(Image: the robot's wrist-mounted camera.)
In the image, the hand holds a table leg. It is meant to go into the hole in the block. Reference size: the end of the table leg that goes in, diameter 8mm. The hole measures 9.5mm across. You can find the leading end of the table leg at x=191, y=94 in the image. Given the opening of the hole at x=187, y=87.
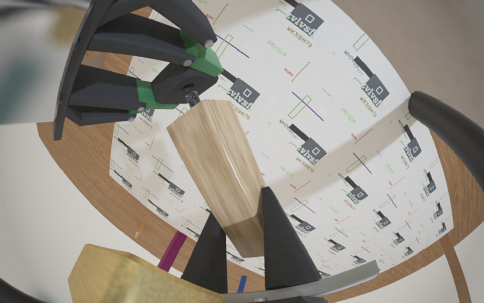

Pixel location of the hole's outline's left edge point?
x=181, y=90

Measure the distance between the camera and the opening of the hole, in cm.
12.0 cm

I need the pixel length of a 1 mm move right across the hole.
1.6

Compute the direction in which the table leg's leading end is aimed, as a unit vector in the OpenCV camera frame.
[-0.43, -0.90, -0.04]

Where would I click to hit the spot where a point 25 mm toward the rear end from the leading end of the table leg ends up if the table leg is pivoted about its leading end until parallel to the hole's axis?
x=206, y=129

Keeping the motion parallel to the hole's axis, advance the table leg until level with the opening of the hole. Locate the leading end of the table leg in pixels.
x=187, y=86

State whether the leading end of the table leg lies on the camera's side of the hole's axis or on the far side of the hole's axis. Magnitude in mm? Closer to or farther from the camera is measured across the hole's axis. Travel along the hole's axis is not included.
1.8 mm to the camera's side
